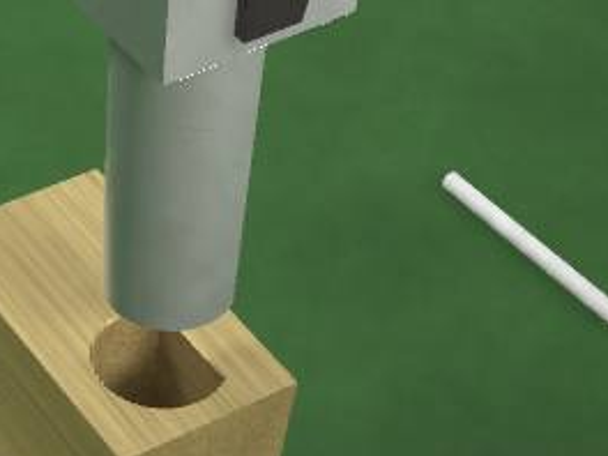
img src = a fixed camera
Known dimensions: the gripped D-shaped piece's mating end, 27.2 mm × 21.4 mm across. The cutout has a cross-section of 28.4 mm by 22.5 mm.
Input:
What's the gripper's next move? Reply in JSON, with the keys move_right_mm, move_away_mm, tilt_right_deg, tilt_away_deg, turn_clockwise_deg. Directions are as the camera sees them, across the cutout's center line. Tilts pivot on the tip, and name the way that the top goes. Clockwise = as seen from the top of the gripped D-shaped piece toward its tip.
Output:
{"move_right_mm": 0.1, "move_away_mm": 0.1, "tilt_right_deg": 2, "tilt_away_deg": 0, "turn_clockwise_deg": 0}

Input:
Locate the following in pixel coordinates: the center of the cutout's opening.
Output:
[159, 356]

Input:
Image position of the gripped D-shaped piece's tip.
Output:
[168, 282]

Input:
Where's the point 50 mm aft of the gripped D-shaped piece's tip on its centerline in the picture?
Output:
[186, 71]

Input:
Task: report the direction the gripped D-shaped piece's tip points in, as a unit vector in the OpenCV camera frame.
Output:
[0.00, 0.61, 0.79]

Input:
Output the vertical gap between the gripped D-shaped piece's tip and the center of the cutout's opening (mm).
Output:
21.1 mm

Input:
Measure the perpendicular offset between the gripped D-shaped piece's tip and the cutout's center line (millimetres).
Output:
0.1 mm
